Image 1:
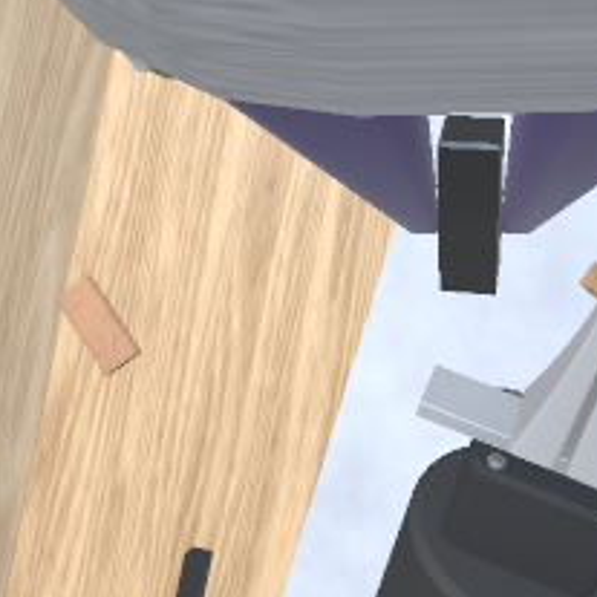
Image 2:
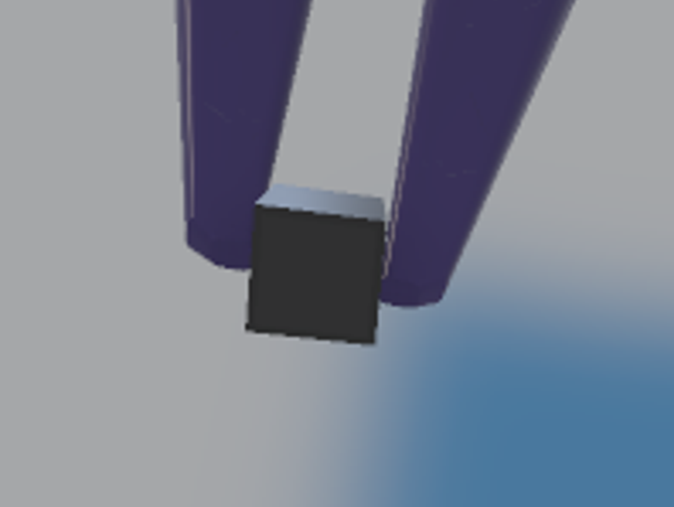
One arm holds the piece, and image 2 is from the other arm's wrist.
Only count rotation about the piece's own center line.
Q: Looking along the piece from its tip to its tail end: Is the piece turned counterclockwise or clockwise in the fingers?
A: Counterclockwise

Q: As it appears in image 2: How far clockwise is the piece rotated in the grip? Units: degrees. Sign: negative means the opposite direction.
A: -6

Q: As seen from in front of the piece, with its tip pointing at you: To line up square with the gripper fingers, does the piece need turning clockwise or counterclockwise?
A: Clockwise

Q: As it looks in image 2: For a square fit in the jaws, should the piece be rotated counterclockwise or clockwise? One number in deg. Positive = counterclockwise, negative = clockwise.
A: -6
